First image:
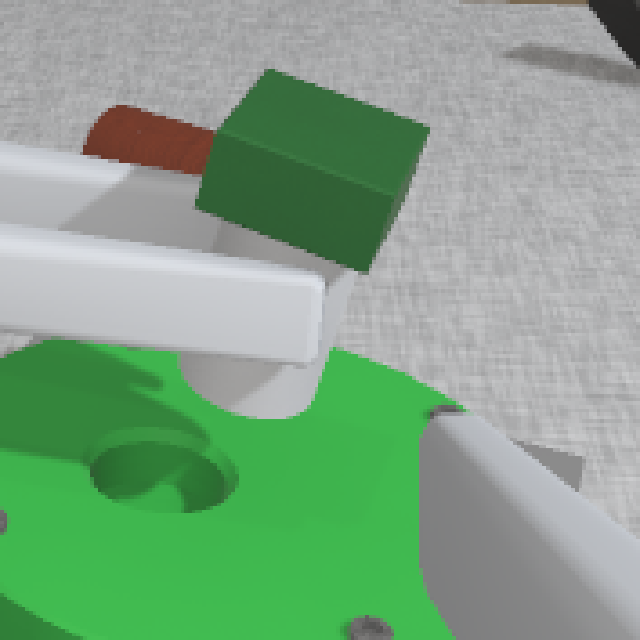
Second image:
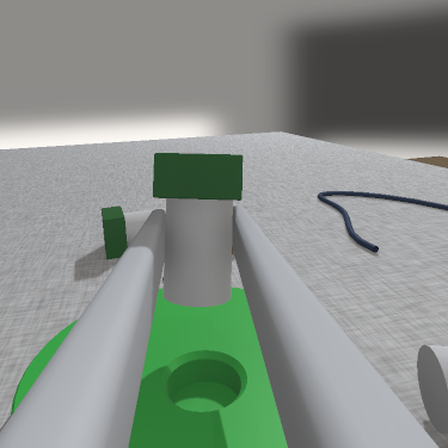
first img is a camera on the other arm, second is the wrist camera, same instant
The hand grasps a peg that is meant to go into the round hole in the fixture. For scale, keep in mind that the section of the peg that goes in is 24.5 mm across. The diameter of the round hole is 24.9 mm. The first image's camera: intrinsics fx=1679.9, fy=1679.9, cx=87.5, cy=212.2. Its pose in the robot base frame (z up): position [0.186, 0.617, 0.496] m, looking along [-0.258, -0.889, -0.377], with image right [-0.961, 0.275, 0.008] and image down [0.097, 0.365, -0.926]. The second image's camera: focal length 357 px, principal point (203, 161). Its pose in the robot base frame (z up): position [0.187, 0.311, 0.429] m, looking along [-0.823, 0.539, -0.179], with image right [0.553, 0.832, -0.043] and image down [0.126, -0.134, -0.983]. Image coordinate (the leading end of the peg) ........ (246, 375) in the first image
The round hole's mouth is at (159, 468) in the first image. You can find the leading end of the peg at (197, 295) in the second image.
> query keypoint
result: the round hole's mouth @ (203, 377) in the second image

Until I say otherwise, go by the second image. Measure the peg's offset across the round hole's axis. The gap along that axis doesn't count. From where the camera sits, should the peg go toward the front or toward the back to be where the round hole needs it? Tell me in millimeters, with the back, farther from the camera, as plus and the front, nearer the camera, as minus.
-13.2 mm

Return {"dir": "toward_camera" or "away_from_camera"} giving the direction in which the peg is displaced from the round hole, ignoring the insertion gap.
{"dir": "away_from_camera"}
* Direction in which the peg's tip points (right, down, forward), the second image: [-0.03, 1.00, -0.06]

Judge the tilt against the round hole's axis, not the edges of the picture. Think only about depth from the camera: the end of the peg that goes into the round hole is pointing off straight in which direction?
Toward the camera

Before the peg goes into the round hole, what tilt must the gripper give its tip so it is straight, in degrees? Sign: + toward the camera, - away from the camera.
-9°
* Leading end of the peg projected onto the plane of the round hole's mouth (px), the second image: (199, 352)

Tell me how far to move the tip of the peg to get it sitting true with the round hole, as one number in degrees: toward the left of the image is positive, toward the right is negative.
-4°

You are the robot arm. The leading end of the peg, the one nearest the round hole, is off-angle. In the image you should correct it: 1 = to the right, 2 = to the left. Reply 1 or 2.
1
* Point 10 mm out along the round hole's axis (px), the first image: (165, 421)
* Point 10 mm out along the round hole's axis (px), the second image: (202, 348)
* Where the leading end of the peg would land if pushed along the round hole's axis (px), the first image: (231, 481)
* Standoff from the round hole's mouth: 22.0 mm
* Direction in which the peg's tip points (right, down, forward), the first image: [-0.22, 0.84, 0.49]
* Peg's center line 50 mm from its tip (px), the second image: (200, 157)

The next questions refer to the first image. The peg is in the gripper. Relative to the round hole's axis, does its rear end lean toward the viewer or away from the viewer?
Toward

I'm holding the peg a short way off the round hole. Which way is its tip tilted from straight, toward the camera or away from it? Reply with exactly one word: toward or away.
away
